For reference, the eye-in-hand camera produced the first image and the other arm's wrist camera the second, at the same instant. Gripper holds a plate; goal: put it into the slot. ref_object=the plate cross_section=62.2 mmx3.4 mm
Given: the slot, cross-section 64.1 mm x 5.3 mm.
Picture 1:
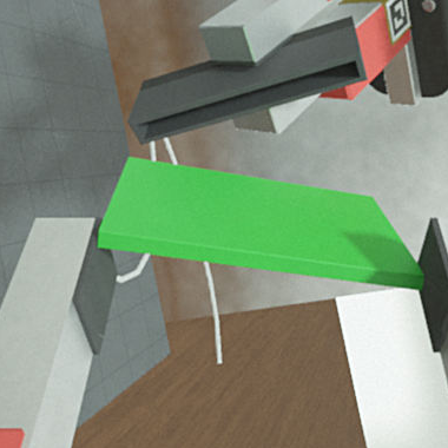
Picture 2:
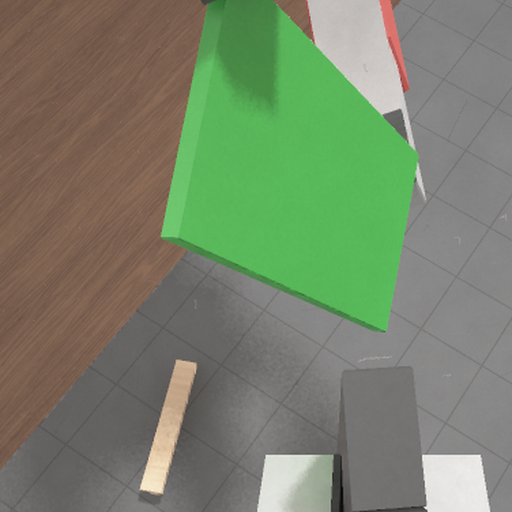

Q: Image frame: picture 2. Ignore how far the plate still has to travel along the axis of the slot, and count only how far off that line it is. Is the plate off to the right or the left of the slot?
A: It's off to the left.
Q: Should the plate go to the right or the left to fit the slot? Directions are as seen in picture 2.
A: It should go to the right.
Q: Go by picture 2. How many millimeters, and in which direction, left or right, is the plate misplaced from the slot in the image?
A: 9.8 mm, left
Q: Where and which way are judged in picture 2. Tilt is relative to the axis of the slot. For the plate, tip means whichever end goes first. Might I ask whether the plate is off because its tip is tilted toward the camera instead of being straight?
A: No
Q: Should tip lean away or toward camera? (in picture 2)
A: toward
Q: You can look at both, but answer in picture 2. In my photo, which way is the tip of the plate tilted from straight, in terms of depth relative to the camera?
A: Away from the camera
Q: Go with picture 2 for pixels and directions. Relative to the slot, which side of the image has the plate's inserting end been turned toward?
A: Left
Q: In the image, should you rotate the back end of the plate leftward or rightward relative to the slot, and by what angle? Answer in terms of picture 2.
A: Leftward, 15°
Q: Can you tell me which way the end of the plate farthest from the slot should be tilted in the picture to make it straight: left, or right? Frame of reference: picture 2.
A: Left
